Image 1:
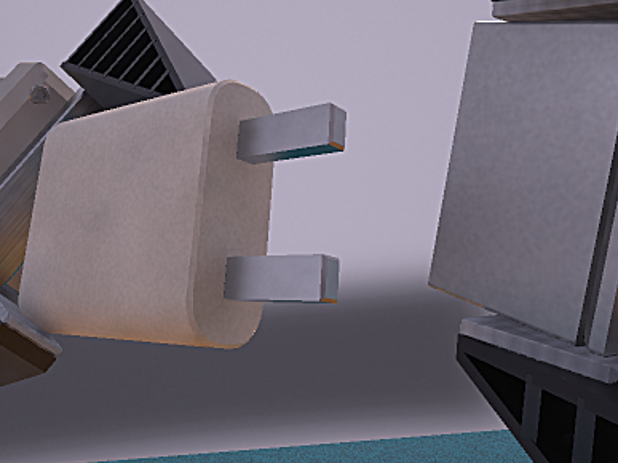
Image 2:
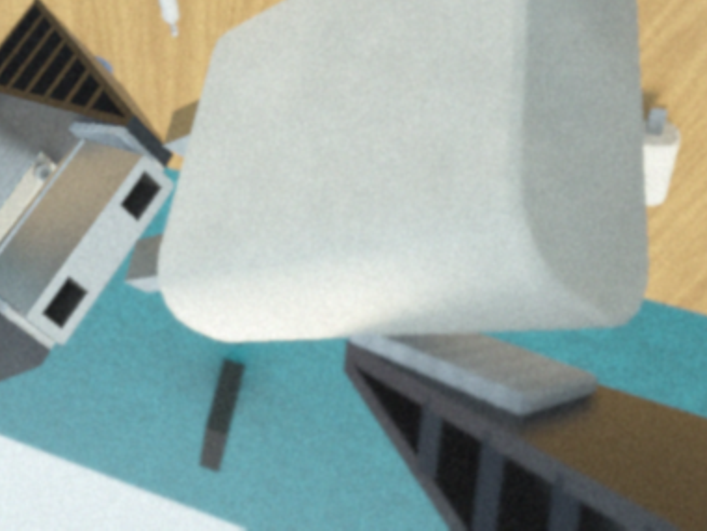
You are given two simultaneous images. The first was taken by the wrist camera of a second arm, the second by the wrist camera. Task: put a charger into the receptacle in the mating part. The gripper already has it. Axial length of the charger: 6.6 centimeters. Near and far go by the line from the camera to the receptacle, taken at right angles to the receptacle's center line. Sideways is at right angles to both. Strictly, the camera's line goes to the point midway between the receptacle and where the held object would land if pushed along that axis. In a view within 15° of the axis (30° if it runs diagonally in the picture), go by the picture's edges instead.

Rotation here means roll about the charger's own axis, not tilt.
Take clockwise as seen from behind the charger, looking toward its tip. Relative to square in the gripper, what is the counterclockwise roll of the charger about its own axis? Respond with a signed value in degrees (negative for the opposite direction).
-23.8
